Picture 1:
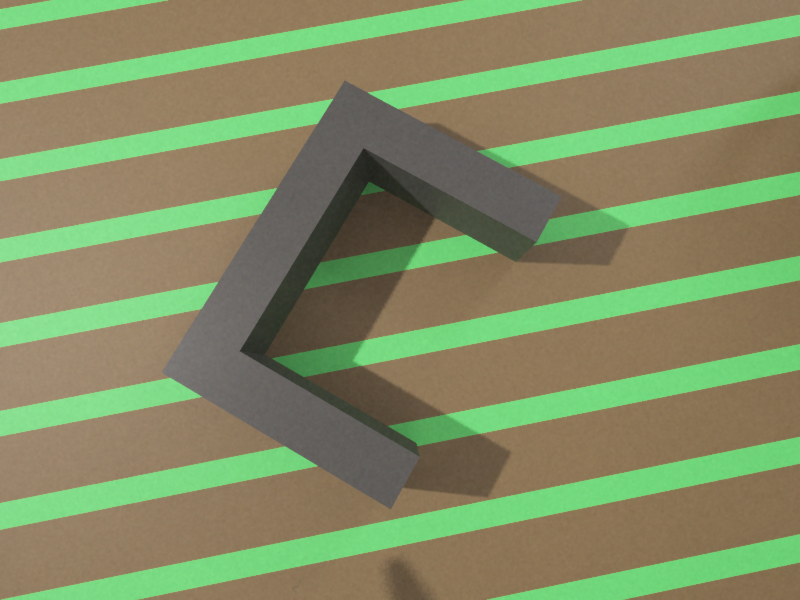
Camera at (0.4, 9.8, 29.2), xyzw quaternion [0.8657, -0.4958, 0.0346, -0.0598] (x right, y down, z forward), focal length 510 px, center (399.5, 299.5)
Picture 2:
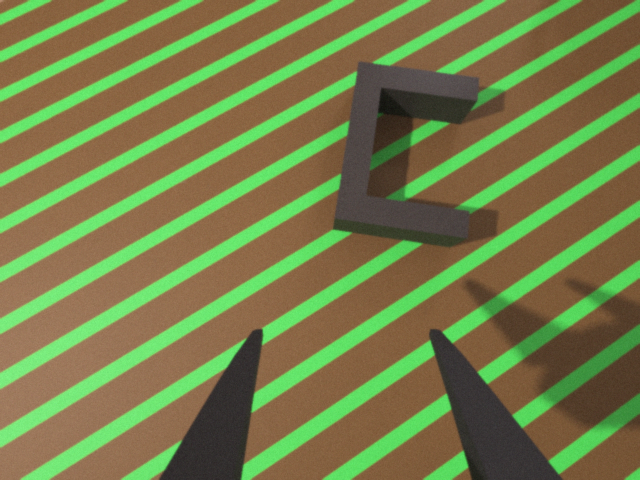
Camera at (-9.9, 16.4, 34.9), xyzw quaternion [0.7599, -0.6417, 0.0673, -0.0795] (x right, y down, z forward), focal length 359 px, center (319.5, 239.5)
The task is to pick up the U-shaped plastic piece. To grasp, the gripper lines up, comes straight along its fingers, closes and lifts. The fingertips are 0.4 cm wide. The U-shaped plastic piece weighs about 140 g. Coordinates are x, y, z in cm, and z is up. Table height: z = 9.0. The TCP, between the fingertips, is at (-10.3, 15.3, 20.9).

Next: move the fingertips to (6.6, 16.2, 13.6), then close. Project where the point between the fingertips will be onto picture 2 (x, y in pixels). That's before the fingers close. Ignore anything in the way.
(364, 70)

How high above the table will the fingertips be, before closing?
4.6 cm

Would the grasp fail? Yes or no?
Yes

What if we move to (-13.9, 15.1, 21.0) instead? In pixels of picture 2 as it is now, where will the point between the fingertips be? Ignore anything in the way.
(336, 435)

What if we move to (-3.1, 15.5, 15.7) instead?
(356, 197)

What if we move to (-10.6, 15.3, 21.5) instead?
(346, 340)

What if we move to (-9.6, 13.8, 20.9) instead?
(387, 319)

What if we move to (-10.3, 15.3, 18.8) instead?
(342, 329)

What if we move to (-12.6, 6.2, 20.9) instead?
(590, 439)

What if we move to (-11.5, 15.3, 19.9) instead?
(339, 361)

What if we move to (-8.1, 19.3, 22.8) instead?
(246, 250)
